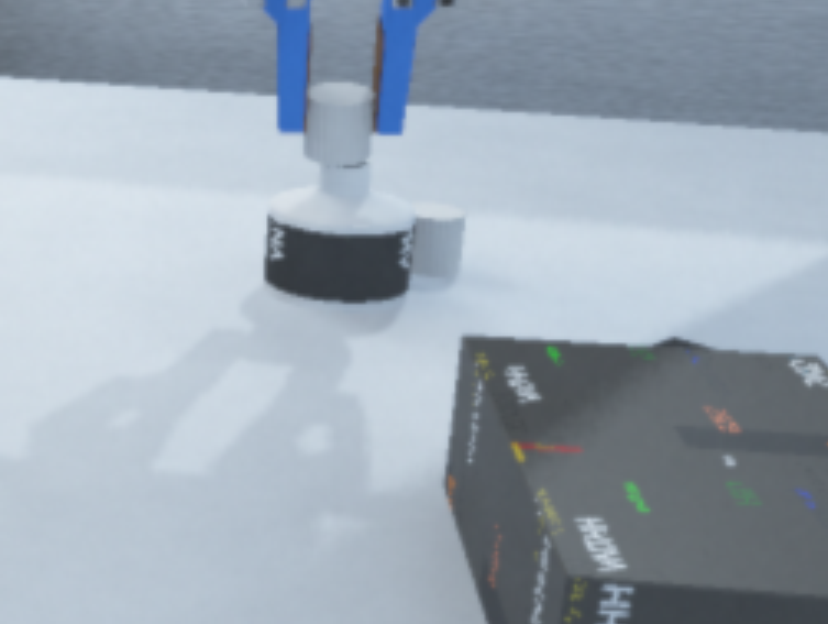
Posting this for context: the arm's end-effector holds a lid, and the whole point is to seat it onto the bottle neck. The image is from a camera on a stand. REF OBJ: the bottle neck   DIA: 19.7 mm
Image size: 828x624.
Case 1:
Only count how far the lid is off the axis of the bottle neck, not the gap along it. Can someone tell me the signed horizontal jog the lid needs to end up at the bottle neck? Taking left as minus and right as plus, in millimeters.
+4 mm
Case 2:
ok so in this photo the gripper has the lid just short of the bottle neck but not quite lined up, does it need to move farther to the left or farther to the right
farther to the right
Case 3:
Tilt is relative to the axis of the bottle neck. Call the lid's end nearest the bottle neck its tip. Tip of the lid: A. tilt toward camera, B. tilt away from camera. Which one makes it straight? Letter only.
A
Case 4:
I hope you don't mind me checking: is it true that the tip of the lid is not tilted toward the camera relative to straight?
Yes
